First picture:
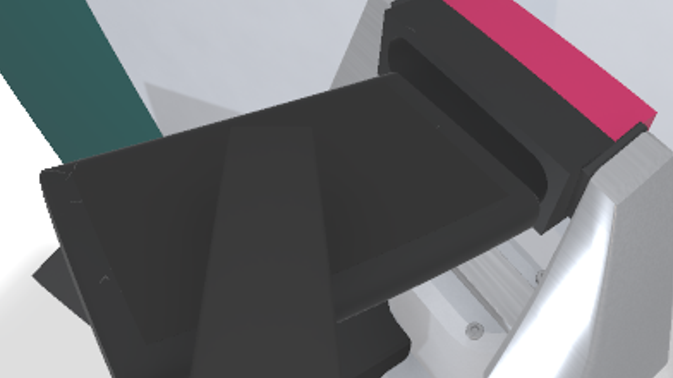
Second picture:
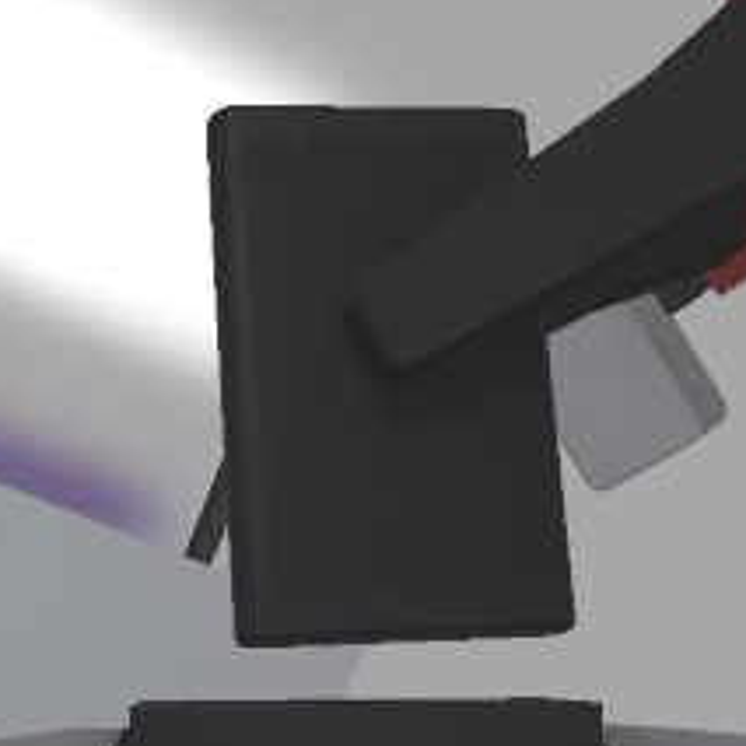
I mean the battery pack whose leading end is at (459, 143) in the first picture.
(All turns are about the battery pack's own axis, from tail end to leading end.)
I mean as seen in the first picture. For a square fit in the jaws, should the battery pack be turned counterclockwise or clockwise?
Clockwise
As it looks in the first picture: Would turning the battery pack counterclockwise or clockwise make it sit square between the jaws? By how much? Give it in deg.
5° clockwise
